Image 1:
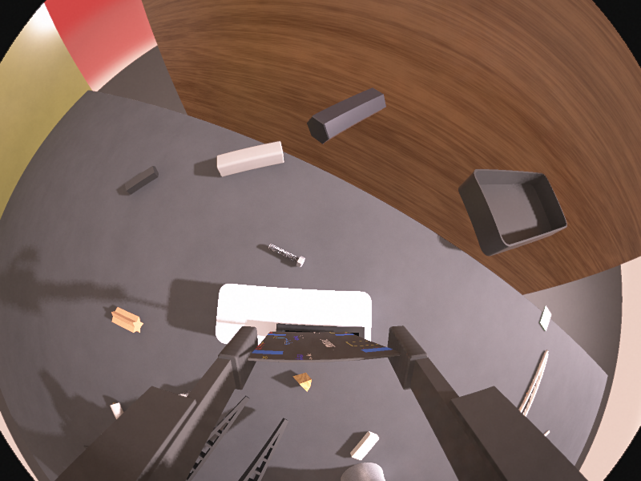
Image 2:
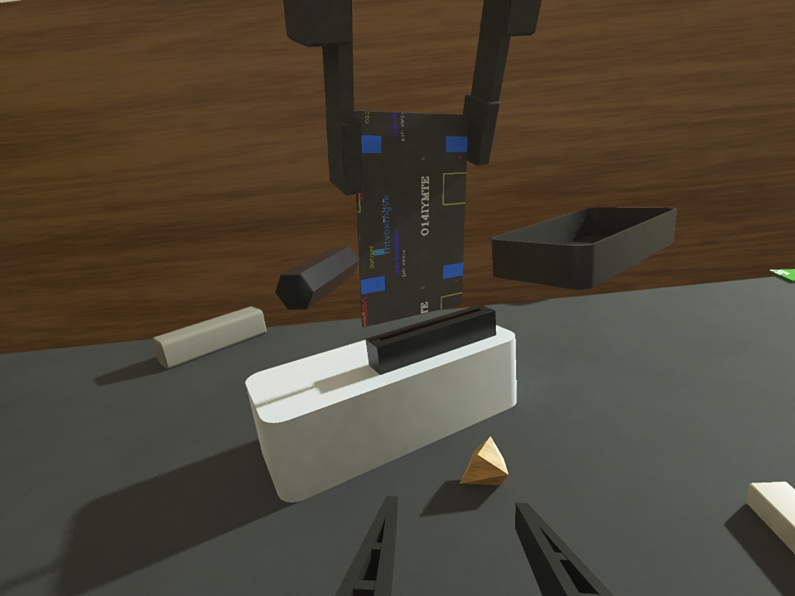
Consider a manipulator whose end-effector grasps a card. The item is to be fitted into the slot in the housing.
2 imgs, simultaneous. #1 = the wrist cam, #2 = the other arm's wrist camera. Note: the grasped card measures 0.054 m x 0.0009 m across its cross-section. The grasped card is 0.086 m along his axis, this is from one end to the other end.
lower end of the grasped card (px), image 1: (308, 332)
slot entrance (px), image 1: (320, 334)
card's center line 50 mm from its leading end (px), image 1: (317, 344)
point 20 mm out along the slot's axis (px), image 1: (322, 336)
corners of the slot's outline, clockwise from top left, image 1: (282, 329), (358, 332), (358, 336), (282, 334)
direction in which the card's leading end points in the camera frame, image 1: [-0.12, 0.26, 0.96]
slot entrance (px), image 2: (433, 323)
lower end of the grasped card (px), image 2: (414, 315)
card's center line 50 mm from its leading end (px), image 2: (414, 205)
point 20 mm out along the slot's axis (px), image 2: (429, 282)
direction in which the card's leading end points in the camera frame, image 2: [0.01, 0.95, 0.32]
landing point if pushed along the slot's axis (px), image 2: (416, 327)
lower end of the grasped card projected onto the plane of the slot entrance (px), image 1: (308, 332)
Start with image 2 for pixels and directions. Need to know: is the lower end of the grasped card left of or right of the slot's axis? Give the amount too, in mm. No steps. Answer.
left, 8.1 mm
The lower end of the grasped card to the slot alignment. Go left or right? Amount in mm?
right, 8.1 mm
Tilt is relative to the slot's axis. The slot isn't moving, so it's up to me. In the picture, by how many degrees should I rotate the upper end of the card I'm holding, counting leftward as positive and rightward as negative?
5°
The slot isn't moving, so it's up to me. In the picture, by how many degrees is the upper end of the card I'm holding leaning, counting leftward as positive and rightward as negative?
-5°
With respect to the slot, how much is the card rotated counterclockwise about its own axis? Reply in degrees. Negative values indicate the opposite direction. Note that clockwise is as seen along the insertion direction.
+2
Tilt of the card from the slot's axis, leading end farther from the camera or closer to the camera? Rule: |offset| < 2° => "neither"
neither
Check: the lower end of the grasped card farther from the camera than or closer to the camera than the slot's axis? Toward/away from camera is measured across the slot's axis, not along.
closer
